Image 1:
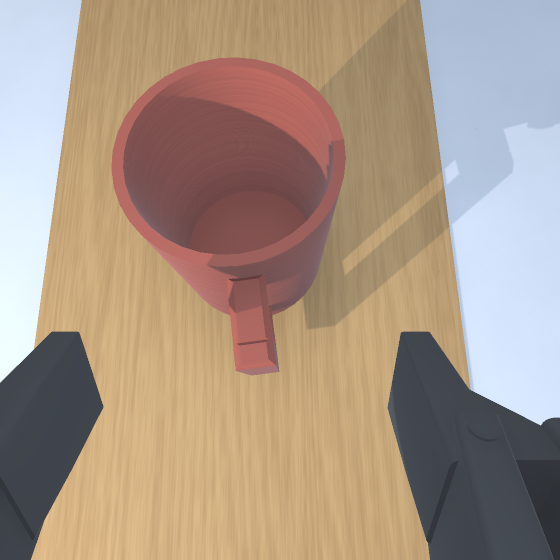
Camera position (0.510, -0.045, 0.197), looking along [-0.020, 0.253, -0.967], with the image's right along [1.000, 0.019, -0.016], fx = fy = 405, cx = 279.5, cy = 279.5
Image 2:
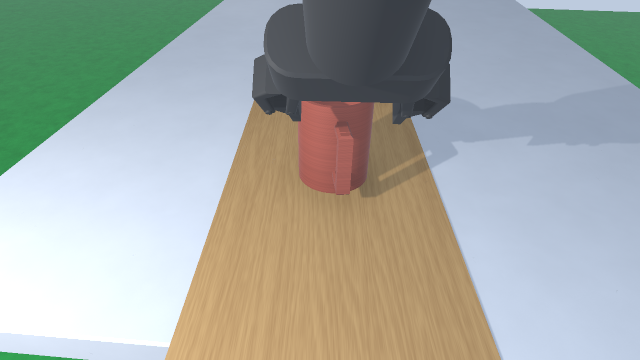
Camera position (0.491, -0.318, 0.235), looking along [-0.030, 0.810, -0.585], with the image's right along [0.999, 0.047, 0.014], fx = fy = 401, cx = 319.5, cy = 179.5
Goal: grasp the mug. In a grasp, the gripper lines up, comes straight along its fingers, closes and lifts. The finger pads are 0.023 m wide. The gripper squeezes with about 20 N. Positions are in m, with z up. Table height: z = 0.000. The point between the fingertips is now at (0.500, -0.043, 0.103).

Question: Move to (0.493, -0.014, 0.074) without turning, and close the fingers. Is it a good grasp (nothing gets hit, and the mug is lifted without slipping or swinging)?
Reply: Yes
